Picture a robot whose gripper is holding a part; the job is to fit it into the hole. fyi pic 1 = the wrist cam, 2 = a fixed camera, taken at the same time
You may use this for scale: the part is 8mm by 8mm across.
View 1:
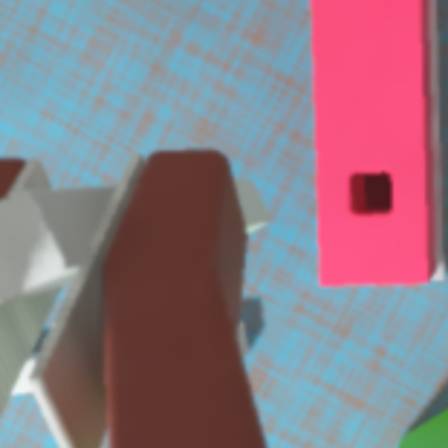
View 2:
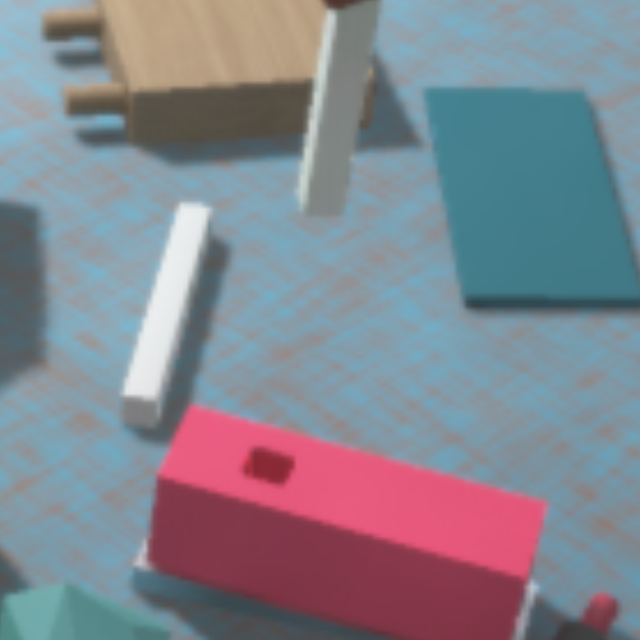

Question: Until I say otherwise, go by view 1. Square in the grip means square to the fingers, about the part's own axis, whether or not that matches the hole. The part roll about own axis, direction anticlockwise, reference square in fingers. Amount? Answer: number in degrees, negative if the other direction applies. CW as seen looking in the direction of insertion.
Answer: +24
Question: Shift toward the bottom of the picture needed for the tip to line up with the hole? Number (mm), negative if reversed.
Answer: -1.2
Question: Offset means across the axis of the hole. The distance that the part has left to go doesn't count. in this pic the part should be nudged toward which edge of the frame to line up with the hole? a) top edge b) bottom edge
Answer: a
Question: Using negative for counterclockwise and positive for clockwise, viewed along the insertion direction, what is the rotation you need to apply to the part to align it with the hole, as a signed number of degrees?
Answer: +25°
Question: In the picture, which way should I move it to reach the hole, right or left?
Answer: right
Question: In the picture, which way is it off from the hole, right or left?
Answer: left
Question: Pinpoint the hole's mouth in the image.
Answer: (371, 192)
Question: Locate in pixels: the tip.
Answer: (239, 209)
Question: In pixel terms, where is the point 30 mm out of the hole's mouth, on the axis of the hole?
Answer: (348, 197)
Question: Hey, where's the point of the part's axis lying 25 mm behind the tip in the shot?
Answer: (190, 217)
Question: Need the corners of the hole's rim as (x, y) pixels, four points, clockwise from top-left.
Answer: (349, 172), (391, 171), (393, 213), (350, 214)
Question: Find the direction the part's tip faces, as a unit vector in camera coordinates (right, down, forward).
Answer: [0.04, -0.04, 1.00]
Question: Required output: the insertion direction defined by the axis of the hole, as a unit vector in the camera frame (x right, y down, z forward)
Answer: [0.04, -0.04, 1.00]
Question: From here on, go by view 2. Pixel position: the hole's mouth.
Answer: (269, 465)
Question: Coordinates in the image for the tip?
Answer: (320, 204)
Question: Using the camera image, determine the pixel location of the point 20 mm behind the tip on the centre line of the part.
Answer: (335, 117)
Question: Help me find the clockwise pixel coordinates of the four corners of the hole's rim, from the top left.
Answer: (253, 445), (297, 457), (285, 486), (241, 473)
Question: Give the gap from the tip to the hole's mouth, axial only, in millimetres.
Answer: 54.3 mm
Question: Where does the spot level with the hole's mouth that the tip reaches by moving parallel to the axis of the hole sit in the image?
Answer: (283, 423)
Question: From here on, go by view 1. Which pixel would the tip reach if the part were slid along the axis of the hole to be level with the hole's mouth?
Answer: (308, 198)
